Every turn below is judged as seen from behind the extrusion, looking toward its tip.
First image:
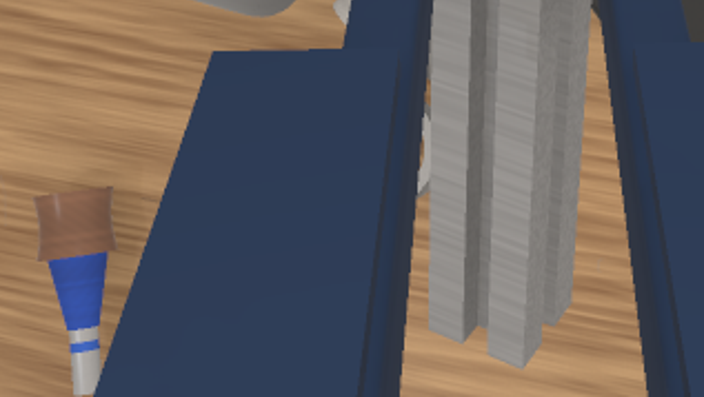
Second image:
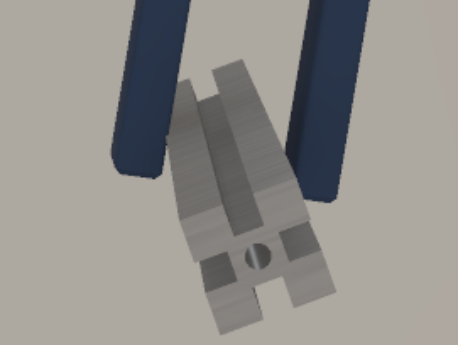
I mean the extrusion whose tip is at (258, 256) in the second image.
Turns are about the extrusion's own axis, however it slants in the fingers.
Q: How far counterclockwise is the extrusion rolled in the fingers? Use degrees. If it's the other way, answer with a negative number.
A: -29
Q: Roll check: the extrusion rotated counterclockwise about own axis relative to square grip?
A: no
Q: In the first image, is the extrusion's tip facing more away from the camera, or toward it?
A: away
